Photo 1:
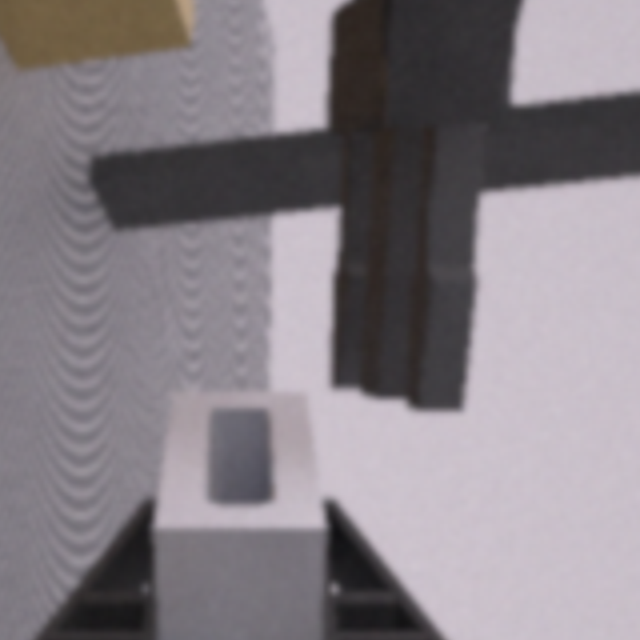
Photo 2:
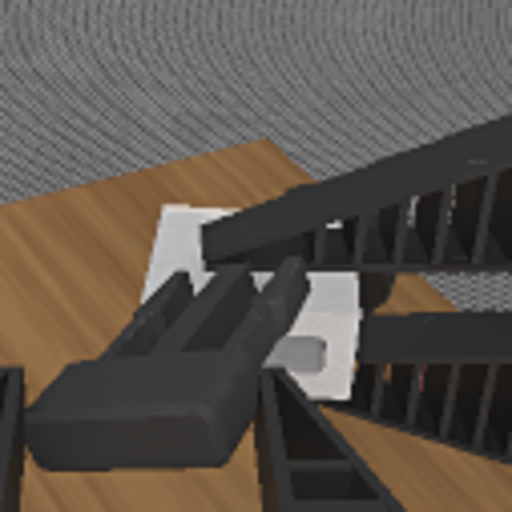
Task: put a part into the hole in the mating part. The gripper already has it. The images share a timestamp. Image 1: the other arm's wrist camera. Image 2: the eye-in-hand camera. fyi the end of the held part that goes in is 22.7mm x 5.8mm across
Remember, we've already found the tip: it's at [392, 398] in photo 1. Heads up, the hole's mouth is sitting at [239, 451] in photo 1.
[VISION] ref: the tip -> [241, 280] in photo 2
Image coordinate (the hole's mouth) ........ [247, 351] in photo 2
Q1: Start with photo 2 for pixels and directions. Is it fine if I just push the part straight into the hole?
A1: Not yet. Swing the part's rear end 17 degrees to the right and 2 degrees away from the viewer, pivoting on its tip. Roll it 20 degrees clockwise, as seen from its rear end. Move the part 2 mm to the right and 16 mm away from the viewer. Then guide it straight in.
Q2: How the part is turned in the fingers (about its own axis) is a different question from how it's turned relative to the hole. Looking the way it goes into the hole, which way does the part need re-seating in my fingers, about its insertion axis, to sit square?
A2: Clockwise
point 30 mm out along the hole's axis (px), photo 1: [239, 176]
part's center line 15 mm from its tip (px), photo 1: [401, 258]
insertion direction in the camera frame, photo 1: [0.00, 0.90, 0.43]
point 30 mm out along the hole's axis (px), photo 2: [237, 477]
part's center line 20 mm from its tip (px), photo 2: [190, 347]
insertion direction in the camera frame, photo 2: [0.12, -0.54, 0.83]
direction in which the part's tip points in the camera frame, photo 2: [0.40, -0.46, 0.79]
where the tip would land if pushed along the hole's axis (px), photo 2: [243, 260]
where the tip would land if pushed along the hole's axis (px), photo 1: [389, 445]
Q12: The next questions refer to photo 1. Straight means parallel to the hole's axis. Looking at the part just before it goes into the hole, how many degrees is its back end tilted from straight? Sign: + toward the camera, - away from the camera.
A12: -17°
